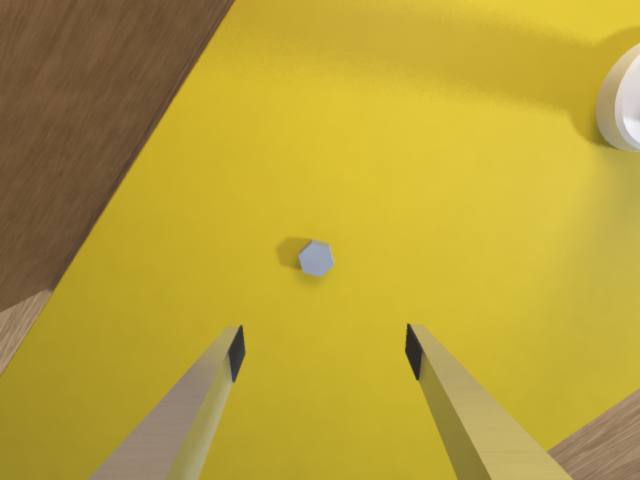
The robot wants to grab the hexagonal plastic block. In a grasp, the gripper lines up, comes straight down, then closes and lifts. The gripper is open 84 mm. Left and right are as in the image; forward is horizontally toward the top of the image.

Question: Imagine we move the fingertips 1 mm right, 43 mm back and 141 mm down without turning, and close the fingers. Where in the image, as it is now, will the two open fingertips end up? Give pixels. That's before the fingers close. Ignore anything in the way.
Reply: (283, 289) and (365, 288)

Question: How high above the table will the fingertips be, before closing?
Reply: 4 mm

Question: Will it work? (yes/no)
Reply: no

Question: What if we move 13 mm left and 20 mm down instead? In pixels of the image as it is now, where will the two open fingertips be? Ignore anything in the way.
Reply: (231, 317) and (374, 316)

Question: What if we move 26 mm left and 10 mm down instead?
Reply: (202, 327) and (353, 325)

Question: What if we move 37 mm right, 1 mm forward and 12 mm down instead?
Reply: (315, 324) and (466, 323)

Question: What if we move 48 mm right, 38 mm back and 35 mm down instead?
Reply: (332, 355) and (458, 353)
